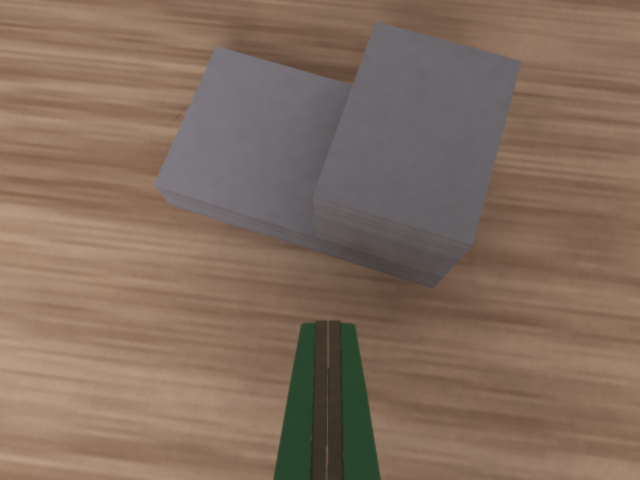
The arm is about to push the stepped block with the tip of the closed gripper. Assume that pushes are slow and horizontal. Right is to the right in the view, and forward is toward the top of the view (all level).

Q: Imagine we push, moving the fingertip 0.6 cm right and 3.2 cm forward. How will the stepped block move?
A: It slides along with almost no turn.

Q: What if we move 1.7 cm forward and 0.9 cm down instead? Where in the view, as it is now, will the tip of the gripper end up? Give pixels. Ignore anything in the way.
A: (328, 266)

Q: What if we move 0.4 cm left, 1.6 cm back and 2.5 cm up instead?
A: (304, 421)

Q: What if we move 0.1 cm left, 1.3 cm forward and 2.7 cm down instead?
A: (322, 299)
